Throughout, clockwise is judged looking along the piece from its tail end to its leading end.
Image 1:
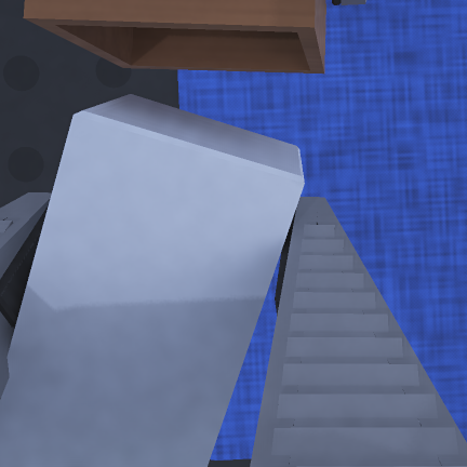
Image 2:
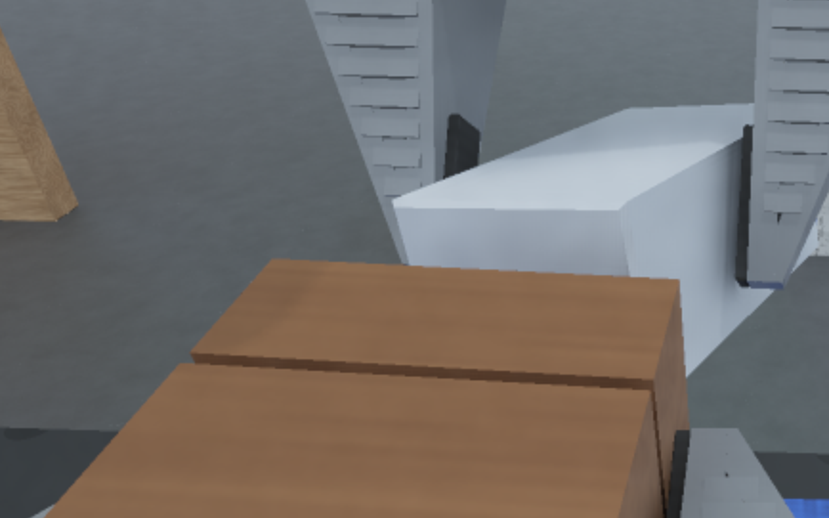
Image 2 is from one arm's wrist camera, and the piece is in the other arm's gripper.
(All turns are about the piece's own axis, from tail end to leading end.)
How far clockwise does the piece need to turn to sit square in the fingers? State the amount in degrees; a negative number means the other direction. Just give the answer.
-8
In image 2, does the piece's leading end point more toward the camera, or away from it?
toward
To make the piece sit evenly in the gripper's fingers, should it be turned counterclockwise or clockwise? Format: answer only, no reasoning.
counterclockwise
